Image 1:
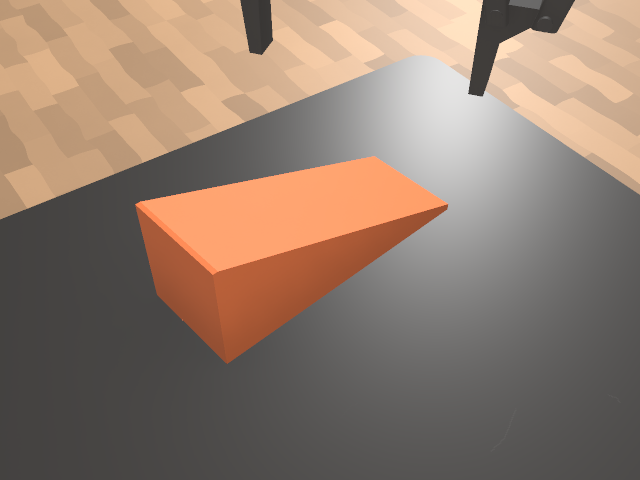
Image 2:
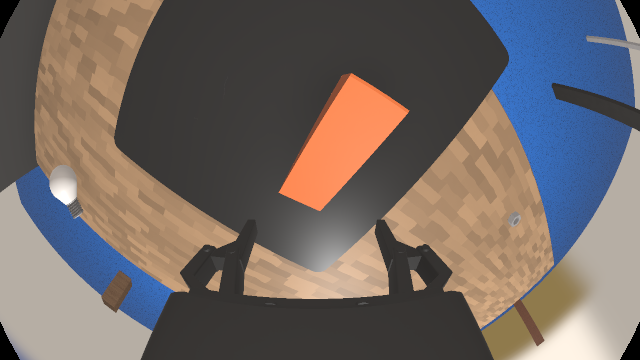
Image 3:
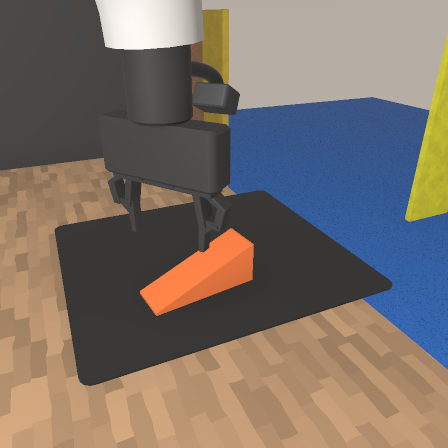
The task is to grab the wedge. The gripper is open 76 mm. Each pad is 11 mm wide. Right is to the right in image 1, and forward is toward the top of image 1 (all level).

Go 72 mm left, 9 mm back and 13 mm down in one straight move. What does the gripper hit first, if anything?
Nothing
